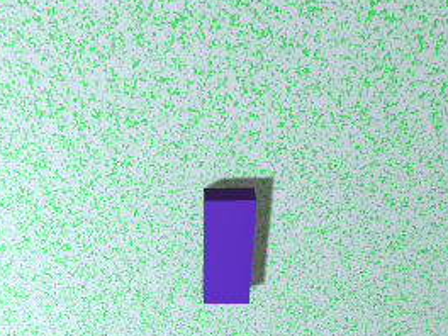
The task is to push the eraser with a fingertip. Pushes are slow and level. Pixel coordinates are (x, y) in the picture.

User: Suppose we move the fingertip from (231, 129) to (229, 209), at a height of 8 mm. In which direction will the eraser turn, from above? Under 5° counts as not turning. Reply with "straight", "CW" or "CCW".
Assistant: straight
